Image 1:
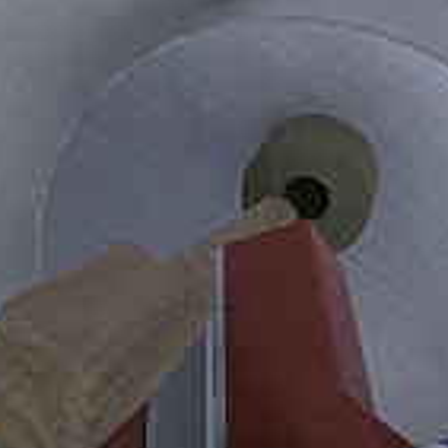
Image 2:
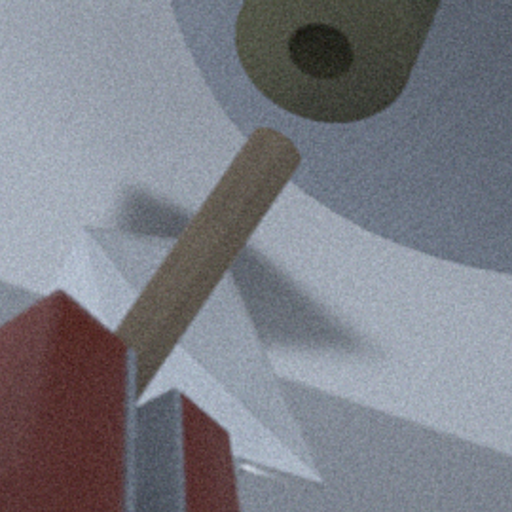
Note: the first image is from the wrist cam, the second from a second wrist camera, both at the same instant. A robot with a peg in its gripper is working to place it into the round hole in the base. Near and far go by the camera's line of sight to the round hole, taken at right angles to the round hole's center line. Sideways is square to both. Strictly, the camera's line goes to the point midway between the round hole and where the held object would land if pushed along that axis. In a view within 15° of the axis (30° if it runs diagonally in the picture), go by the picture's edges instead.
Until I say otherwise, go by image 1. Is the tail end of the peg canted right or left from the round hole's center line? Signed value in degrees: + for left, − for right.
+7.8

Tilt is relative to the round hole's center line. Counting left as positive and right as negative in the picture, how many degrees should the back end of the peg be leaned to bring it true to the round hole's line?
-7.8°

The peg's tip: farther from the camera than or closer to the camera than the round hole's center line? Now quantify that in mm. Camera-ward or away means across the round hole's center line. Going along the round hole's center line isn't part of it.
Closer, 0.3 mm

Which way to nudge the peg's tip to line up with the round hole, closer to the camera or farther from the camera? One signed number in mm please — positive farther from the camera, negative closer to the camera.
+0.3

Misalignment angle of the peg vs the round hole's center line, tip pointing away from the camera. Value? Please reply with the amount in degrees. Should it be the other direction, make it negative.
+10.4
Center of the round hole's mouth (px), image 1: (305, 199)
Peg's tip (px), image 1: (275, 219)
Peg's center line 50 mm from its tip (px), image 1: (147, 312)
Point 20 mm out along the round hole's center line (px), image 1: (281, 255)
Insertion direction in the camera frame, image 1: [0.25, -0.44, 0.87]
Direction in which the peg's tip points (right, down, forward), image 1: [0.30, -0.23, 0.93]
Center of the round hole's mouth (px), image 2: (319, 54)
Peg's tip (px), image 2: (276, 148)
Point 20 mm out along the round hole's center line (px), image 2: (254, 198)
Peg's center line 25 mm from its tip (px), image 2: (150, 330)
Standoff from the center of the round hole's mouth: 11.2 mm
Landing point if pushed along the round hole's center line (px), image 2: (310, 72)
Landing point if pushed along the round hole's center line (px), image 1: (288, 190)

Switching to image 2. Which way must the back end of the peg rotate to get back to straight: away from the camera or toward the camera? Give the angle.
Toward the camera, 8.6°
